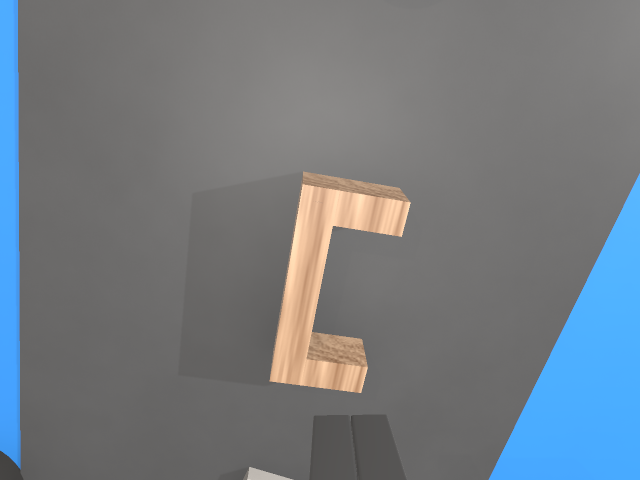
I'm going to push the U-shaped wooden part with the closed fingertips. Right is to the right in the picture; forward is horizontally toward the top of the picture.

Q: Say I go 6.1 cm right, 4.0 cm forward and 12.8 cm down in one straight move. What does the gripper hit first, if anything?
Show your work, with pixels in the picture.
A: Path of the gripper's tip: [349, 430] to [455, 163]
Height above the table: 17.6 cm to 4.9 cm
Nothing is in the way.
Answer: Nothing
